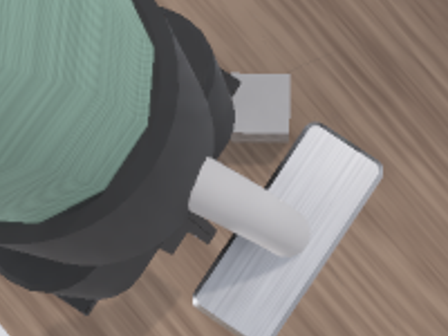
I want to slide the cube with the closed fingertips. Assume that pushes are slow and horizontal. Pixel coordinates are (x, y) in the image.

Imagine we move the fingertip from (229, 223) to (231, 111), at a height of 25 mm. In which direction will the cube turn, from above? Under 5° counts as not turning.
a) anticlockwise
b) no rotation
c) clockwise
c
